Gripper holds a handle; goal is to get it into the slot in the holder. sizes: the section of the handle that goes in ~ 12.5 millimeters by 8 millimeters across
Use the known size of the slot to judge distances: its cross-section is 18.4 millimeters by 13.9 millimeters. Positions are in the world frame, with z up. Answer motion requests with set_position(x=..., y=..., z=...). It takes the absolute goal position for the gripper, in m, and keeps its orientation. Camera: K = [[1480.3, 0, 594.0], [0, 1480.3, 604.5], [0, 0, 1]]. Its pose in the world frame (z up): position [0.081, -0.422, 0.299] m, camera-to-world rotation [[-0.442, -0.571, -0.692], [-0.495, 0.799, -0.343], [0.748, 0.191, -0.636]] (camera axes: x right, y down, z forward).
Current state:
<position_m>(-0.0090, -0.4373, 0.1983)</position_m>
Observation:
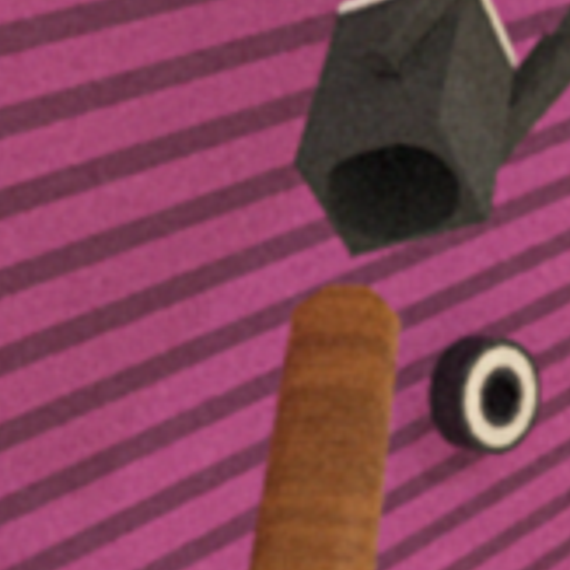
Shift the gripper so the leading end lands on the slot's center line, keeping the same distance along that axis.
set_position(x=-0.0146, y=-0.4361, z=0.1963)
